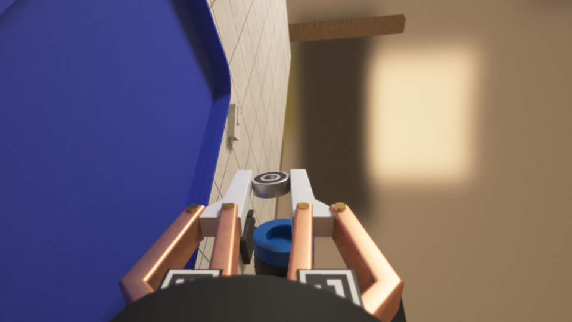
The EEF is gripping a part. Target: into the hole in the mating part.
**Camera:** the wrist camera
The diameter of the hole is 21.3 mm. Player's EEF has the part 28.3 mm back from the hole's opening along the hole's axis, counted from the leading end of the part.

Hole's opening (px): (283, 233)
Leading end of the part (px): (271, 190)
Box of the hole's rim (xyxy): [265, 224, 301, 244]
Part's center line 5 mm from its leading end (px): (270, 182)
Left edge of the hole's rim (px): (265, 234)
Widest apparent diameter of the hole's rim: 36 px
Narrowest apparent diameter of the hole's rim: 19 px
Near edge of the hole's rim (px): (284, 244)
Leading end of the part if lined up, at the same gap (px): (283, 189)
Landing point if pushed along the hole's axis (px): (273, 235)
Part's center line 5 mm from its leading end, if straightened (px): (271, 182)
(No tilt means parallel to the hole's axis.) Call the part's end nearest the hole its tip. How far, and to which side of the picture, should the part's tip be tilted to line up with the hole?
5° to the left
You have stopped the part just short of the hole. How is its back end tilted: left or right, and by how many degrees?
Left, 5°
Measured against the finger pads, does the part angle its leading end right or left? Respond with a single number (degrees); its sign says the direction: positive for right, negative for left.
5
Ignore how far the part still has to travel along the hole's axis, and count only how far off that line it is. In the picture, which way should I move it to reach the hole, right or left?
right
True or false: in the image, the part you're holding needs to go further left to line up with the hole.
False
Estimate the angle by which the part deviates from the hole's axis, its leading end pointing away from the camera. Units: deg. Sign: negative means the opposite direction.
0
